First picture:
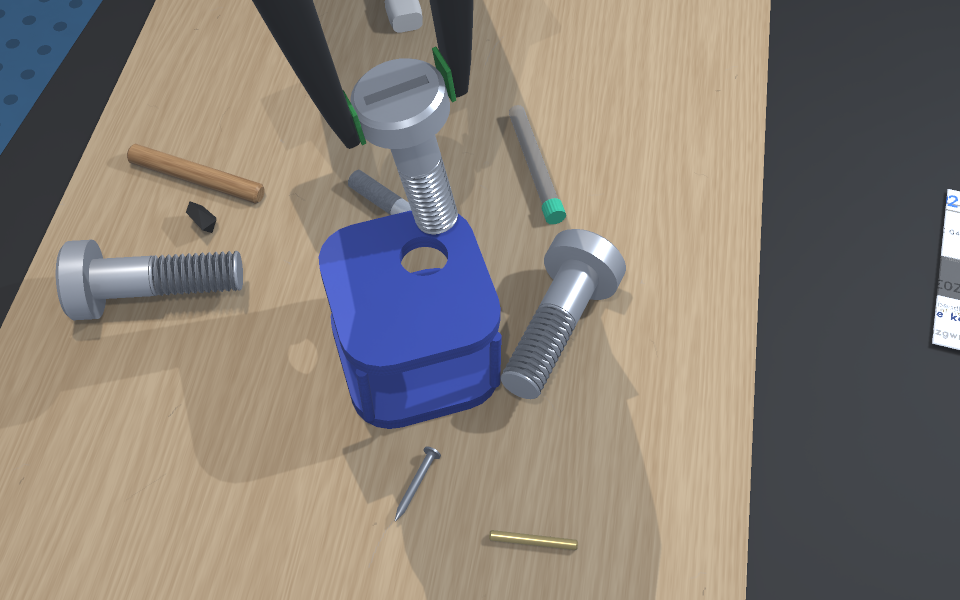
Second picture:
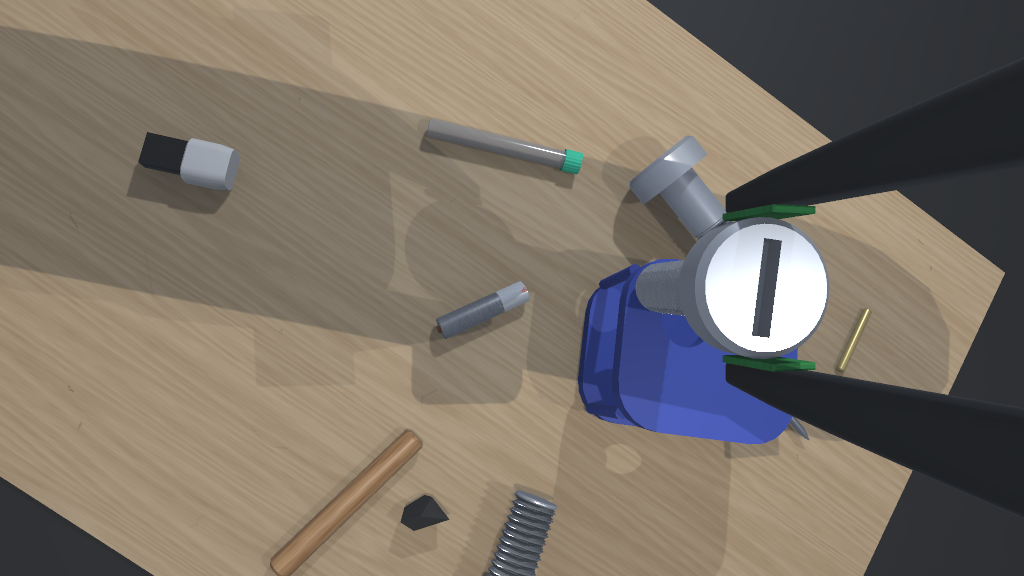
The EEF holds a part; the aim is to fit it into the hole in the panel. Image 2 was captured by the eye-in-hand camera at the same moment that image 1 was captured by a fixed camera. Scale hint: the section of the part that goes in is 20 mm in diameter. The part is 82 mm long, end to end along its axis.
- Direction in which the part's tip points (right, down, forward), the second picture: [-0.11, 0.00, 0.99]
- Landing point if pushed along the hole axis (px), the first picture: (437,224)
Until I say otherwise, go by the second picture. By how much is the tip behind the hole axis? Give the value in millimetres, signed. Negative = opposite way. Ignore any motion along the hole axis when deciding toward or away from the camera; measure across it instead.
-10.0
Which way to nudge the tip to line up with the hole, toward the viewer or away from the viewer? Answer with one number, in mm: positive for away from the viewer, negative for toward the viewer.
10.0
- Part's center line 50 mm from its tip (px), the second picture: (713,288)
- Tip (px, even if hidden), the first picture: (437,217)
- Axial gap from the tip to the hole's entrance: 4.6 mm
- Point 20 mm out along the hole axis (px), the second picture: (711,315)
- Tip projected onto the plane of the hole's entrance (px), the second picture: (653,289)
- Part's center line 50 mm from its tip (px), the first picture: (413,144)
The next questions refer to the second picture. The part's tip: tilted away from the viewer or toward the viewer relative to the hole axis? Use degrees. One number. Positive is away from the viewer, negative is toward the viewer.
6
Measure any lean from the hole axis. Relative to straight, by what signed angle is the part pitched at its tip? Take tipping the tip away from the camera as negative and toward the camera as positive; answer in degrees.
-6°
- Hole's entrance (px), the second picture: (686,320)
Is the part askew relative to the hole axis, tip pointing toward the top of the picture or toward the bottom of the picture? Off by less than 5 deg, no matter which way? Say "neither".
Up
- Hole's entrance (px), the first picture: (423,255)
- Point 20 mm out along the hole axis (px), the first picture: (421,228)
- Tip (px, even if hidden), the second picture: (658,288)
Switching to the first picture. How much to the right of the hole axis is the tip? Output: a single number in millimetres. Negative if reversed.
6.9
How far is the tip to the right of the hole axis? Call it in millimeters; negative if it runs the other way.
6.9
